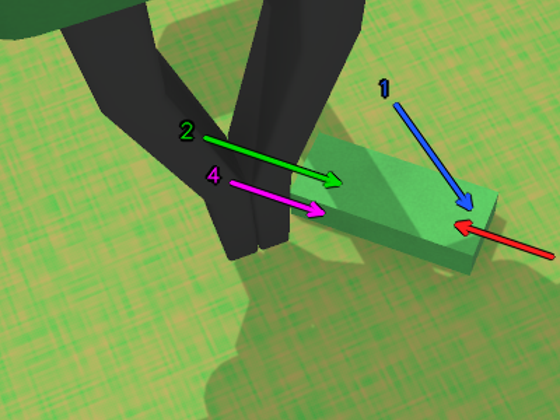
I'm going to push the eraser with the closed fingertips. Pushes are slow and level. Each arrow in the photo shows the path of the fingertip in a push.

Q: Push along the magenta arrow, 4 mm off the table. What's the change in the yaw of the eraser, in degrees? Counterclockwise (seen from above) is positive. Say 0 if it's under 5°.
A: 15
